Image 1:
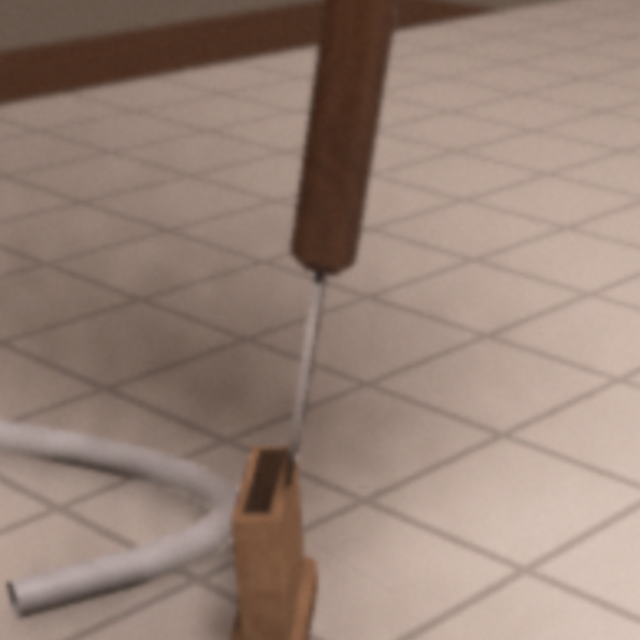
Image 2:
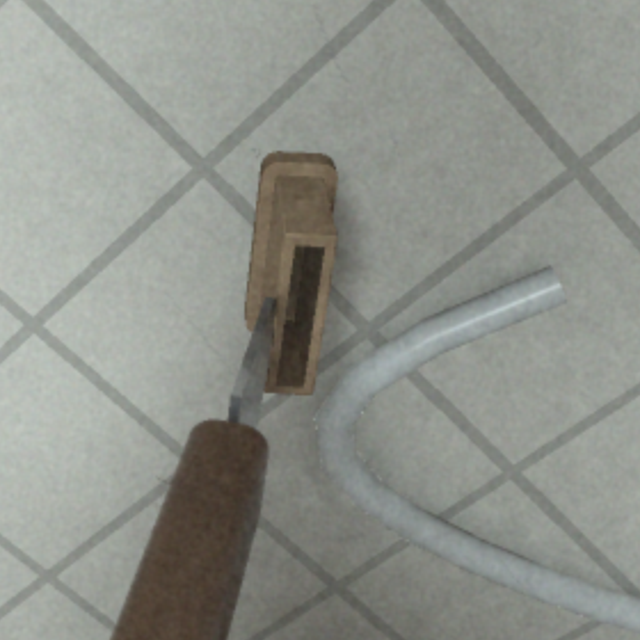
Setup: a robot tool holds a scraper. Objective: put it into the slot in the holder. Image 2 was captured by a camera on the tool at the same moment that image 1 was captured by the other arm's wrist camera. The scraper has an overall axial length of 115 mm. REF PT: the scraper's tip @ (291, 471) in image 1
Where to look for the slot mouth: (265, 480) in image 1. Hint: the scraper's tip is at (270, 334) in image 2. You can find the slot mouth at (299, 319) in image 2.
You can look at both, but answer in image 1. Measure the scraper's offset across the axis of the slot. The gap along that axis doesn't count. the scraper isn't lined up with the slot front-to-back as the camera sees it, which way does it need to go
forward, toward the camera
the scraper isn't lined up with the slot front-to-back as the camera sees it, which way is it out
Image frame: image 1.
back, away from the camera
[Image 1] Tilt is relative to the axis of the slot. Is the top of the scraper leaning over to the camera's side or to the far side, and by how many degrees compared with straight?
To the camera's side, 2 degrees.
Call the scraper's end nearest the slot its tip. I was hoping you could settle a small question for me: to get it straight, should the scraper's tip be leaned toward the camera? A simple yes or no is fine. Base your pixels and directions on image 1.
Yes
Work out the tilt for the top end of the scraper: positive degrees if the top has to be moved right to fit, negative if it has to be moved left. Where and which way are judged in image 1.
-11°
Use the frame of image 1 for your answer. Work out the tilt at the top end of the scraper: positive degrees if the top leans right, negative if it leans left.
+11°
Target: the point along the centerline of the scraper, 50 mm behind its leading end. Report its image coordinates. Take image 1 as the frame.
(339, 150)
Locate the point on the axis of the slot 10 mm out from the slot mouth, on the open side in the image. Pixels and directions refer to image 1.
(260, 419)
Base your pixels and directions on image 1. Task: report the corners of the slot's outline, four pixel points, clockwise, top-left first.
(260, 449), (286, 449), (270, 513), (242, 513)
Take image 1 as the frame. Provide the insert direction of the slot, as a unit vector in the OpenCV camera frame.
[-0.02, 0.87, 0.49]
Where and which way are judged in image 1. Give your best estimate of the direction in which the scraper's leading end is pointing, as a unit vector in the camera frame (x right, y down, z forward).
[-0.22, 0.85, 0.48]
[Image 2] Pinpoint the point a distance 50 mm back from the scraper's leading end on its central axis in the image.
(201, 549)
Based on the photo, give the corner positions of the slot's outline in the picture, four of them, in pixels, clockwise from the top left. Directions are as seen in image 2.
(294, 245), (325, 247), (303, 387), (275, 385)
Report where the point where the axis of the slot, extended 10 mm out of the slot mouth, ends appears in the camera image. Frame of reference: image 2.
(304, 354)
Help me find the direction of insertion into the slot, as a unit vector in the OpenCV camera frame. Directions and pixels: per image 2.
[0.09, -0.55, 0.83]
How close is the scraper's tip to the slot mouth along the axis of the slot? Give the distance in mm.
0.3 mm
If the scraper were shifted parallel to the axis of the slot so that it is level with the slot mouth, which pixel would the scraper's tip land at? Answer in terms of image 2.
(270, 333)
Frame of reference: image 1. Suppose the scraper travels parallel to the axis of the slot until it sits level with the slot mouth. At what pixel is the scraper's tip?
(291, 472)
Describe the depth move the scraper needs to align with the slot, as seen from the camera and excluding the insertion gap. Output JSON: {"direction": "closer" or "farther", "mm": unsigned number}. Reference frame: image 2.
{"direction": "closer", "mm": 1.6}
